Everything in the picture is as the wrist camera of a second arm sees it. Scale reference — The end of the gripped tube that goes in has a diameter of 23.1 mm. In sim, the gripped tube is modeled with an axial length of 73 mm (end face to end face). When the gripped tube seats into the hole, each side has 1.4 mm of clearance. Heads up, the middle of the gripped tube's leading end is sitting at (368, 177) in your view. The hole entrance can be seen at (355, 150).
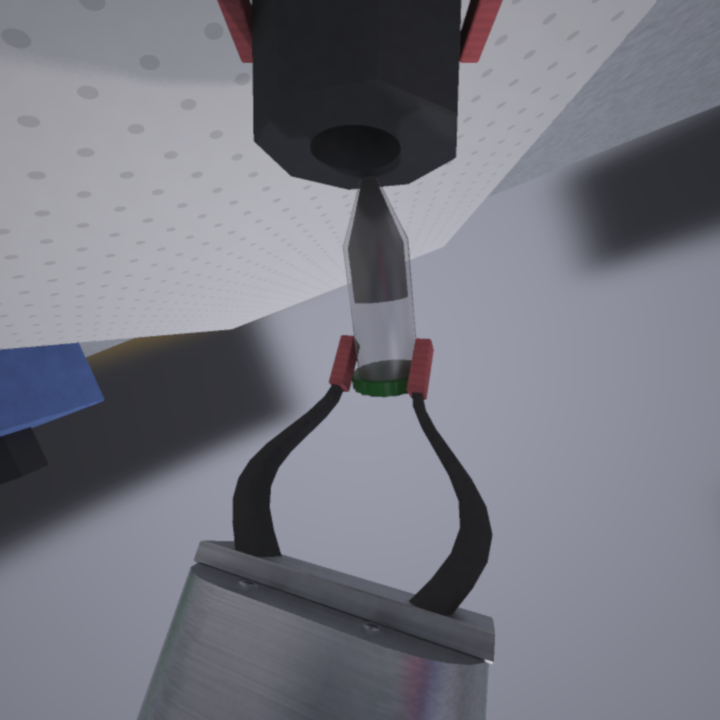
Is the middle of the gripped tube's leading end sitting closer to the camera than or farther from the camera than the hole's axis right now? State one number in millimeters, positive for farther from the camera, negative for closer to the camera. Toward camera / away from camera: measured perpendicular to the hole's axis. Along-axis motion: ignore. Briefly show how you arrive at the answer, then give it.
Leading end at (368, 177), hole at (355, 150)
Gap along the axis ≈ 0.8 mm
Pushed straight in, it lands at (368, 175)
Its miss has a component of 24.6 px farther from the camera
Scale that way ≈ 1.49 px/mm
Offset = 24.6 / 1.49 = 16.5 mm
Final answer: 16.5

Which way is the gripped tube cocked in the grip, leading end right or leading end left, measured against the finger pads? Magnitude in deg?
4° left

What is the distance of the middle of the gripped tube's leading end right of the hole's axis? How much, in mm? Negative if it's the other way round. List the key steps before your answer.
Leading end at (368, 177), hole at (355, 150)
Gap along the axis ≈ 0.8 mm
Pushed straight in, it lands at (368, 175)
Its miss has a component of 13.3 px right
Scale that way ≈ 3.23 px/mm
Offset = 13.3 / 3.23 = 4.1 mm
Final answer: 4.1

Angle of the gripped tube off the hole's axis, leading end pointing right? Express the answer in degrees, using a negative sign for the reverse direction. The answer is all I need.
-8

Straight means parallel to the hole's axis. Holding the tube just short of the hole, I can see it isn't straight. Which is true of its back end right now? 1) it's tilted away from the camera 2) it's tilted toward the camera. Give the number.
1

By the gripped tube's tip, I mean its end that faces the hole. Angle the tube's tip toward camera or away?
away
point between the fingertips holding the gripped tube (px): (386, 341)
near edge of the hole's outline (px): (354, 124)
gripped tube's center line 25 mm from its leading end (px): (376, 255)
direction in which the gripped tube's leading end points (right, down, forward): [-0.12, -0.95, -0.27]
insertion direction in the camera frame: [0.01, -1.00, -0.08]
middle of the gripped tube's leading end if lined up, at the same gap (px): (355, 153)
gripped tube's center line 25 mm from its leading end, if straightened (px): (367, 254)
